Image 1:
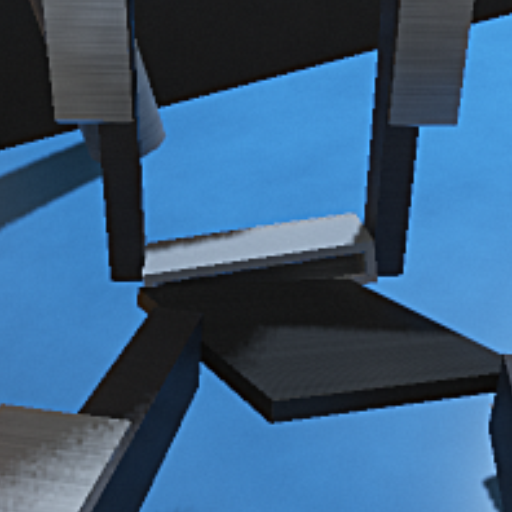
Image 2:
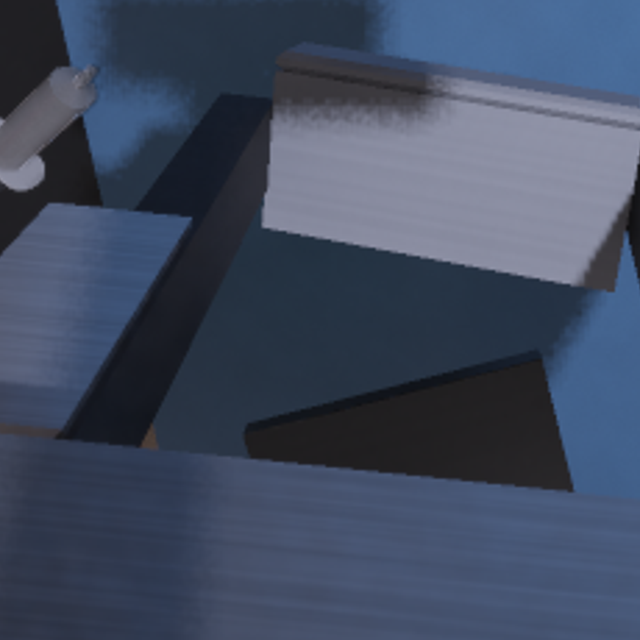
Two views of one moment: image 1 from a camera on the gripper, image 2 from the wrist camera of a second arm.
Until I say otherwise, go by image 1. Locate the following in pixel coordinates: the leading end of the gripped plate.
(248, 290)
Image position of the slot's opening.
(262, 278)
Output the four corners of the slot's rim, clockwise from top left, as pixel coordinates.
(155, 284), (363, 253), (365, 273), (159, 304)
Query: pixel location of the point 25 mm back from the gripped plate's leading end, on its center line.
(291, 317)
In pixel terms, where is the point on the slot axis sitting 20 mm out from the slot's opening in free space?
(267, 301)
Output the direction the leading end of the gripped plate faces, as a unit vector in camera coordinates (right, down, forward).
[-0.50, -0.31, 0.81]
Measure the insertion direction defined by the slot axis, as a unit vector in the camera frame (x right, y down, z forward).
[-0.16, -0.38, 0.91]
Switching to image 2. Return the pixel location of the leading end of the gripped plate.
(393, 391)
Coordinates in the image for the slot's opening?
(440, 246)
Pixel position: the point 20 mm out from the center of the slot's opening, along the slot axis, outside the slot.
(428, 338)
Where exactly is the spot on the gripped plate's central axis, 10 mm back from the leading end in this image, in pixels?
(405, 435)
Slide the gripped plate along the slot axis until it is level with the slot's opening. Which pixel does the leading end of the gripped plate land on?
(409, 255)
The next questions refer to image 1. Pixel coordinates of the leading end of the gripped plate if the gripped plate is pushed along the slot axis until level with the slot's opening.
(243, 258)
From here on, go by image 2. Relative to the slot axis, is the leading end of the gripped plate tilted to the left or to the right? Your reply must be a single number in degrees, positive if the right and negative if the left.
-21
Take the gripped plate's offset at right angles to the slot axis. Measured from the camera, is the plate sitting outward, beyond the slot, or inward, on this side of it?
Inward
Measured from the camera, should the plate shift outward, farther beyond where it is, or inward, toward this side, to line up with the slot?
Outward
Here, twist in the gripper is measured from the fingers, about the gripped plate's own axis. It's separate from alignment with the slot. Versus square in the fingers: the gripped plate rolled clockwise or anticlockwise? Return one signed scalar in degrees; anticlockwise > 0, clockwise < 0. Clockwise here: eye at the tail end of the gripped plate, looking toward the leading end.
2
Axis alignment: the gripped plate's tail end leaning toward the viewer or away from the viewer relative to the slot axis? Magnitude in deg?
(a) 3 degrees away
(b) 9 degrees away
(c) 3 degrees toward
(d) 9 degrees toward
c
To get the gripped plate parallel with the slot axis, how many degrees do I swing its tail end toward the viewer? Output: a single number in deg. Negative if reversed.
-3
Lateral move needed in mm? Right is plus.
6 mm
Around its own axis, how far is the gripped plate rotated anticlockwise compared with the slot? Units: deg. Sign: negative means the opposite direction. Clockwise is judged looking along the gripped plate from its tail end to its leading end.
-13
